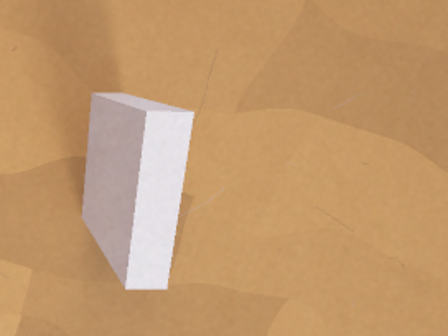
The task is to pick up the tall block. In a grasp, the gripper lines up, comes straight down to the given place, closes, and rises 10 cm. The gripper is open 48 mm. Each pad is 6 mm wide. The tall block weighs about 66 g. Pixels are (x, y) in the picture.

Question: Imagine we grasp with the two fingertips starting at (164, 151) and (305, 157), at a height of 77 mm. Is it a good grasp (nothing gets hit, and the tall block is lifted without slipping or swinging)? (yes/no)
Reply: no
